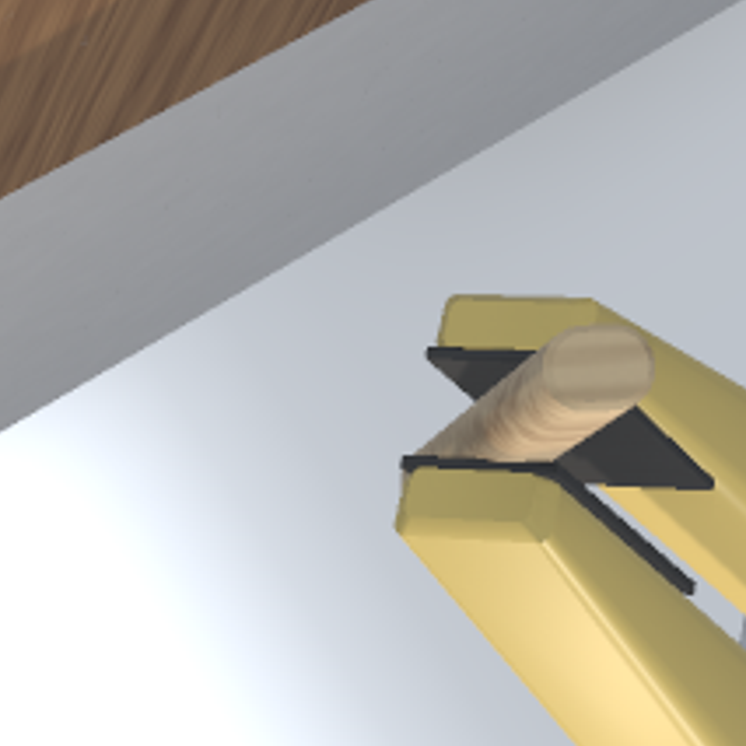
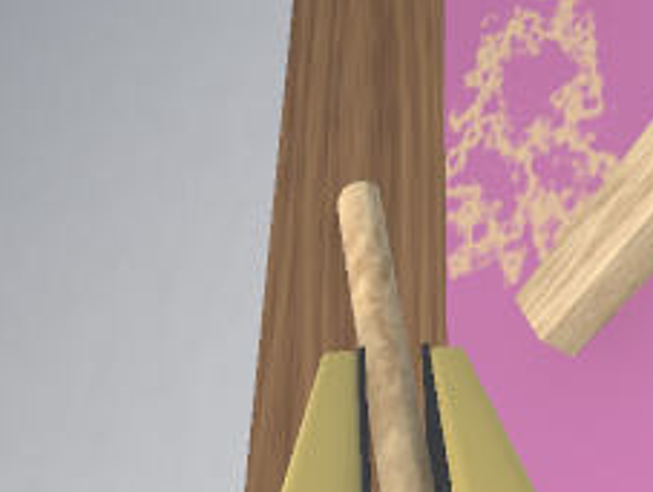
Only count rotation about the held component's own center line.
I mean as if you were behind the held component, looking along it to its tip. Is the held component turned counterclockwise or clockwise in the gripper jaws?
Clockwise
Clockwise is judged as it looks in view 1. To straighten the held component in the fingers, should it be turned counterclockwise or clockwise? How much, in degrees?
17° clockwise
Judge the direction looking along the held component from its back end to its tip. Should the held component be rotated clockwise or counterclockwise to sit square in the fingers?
Counterclockwise
